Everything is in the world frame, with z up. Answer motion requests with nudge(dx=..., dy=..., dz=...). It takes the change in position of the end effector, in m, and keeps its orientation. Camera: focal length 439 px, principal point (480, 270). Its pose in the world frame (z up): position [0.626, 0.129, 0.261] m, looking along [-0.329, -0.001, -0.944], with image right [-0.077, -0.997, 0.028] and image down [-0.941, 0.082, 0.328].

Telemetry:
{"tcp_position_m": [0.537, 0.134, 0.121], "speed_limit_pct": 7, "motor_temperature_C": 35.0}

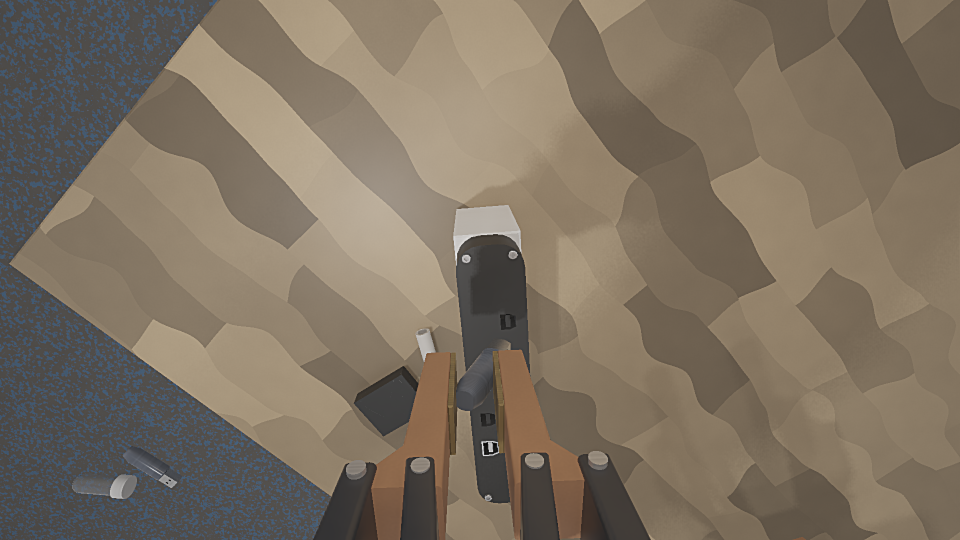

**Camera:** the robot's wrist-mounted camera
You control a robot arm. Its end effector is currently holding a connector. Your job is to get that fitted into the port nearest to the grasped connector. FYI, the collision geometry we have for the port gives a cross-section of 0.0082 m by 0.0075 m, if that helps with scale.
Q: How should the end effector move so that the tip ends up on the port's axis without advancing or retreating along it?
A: nudge(dx=-0.001, dy=-0.005, dz=0.000)
